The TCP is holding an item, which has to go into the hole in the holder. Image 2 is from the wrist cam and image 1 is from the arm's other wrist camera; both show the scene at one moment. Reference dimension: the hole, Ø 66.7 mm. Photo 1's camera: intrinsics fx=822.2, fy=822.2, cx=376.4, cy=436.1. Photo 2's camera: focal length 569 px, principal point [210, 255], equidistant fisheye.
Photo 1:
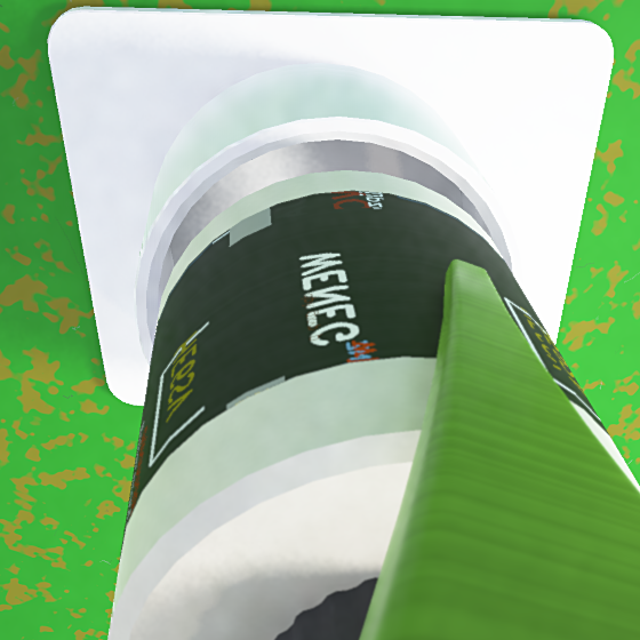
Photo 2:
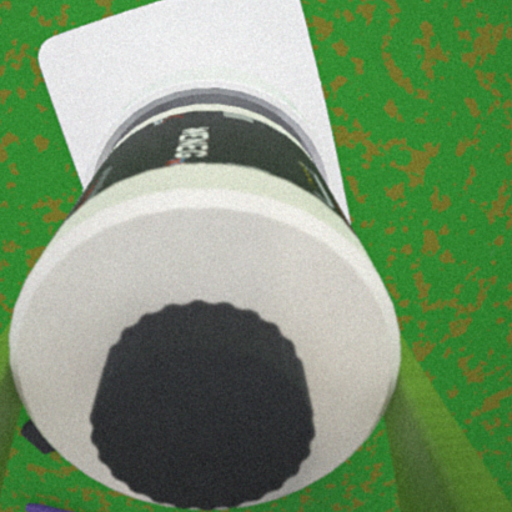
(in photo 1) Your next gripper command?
It's lined up and straight, so push it straight in.
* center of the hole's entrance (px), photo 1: [335, 318]
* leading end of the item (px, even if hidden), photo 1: [340, 343]
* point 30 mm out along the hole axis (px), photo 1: [352, 407]
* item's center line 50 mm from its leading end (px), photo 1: [378, 531]
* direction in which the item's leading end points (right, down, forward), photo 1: [-0.14, -0.60, 0.79]
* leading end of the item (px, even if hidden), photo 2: [208, 220]
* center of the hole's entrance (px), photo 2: [209, 208]
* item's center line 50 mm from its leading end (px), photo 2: [205, 314]
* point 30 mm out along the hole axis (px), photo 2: [208, 251]
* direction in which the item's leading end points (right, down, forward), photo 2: [0.01, -0.42, 0.91]
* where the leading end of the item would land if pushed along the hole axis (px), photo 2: [209, 208]
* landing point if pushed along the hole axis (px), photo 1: [335, 317]
